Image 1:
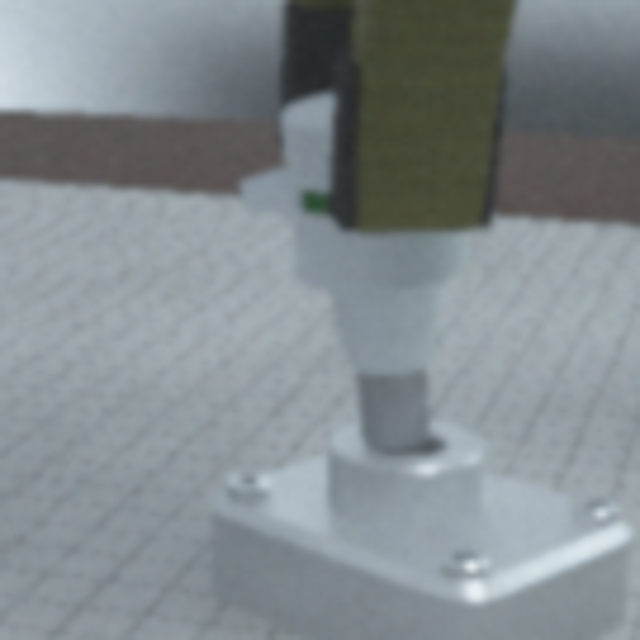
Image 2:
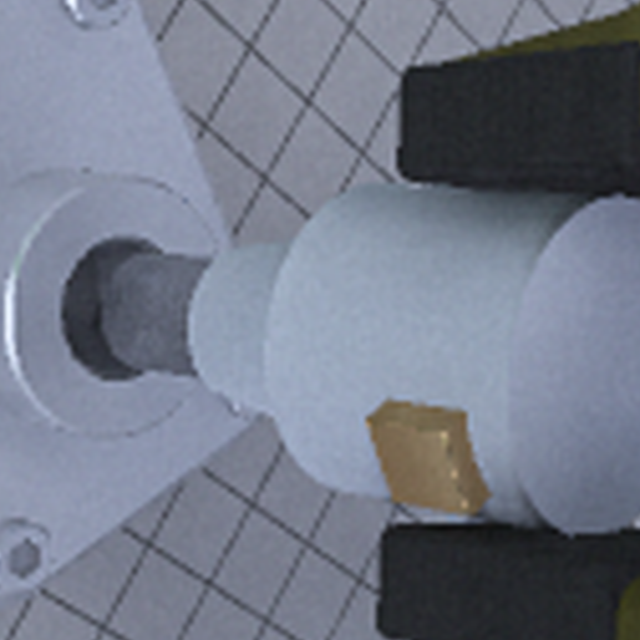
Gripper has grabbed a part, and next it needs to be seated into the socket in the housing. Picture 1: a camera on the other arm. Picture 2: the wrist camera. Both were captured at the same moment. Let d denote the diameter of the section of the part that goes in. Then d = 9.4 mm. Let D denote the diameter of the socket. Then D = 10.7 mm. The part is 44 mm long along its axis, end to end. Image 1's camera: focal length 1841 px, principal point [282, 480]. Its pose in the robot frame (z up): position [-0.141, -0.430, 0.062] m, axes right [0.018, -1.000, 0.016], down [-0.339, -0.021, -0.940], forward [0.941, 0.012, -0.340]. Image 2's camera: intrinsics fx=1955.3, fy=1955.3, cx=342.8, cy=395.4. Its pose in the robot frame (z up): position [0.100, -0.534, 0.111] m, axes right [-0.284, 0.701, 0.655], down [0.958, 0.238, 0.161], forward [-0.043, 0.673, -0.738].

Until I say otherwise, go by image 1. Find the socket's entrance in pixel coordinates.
[407, 441]
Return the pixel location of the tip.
[396, 437]
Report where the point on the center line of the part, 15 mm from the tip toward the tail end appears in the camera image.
[388, 330]
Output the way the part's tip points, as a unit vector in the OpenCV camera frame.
[0.10, 0.91, 0.41]
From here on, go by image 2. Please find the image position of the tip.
[143, 310]
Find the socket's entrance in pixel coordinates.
[122, 308]
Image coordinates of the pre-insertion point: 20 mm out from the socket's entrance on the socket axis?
[281, 344]
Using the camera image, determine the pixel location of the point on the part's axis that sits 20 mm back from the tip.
[330, 333]
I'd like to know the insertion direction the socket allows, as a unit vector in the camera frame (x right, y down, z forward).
[-0.65, -0.16, 0.74]
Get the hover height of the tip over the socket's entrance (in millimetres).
0.8
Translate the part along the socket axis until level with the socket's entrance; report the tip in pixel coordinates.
[137, 309]
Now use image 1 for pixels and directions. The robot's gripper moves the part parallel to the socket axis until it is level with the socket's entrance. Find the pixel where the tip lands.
[396, 442]
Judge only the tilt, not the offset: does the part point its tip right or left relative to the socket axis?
right
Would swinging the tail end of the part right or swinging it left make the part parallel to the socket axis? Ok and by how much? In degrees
6 degrees right
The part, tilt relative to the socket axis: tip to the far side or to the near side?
far side
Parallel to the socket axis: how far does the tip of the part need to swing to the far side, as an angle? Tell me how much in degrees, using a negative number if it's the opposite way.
-5
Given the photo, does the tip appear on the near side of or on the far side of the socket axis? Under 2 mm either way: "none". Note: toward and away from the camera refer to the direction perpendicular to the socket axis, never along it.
none
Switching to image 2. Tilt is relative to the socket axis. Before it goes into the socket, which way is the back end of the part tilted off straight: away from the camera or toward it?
The back end is tilted 7° away from the camera.
